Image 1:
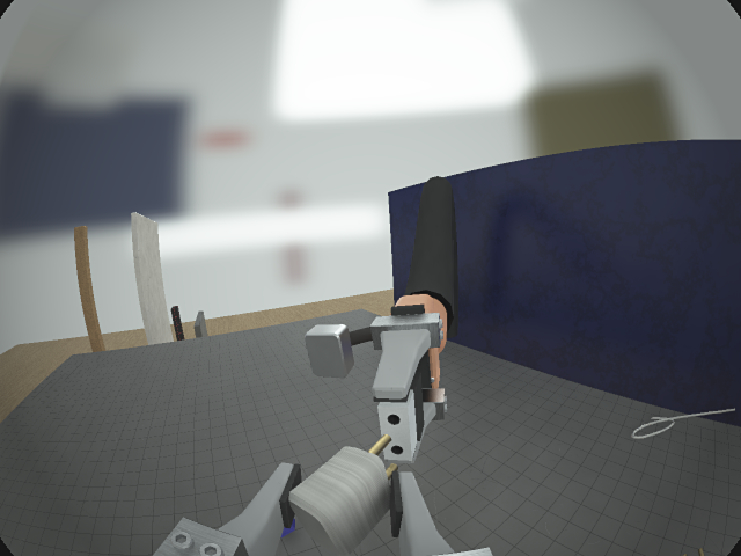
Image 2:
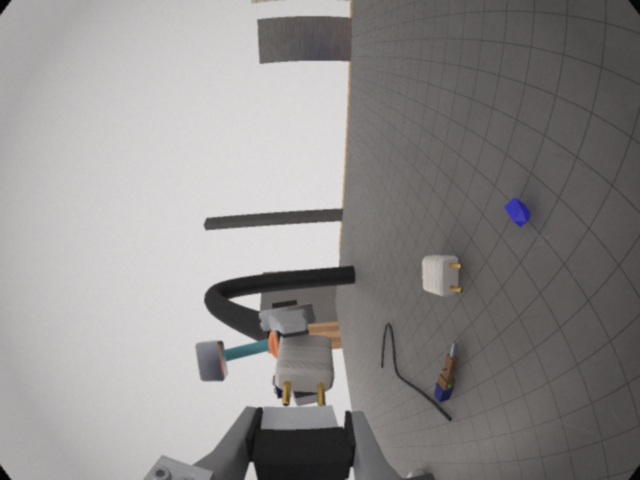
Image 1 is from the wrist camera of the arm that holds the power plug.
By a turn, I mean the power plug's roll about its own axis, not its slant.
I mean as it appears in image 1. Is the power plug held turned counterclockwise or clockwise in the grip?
counterclockwise
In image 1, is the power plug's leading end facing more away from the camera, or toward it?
away
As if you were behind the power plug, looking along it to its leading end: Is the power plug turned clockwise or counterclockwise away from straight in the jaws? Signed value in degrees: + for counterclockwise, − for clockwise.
+17
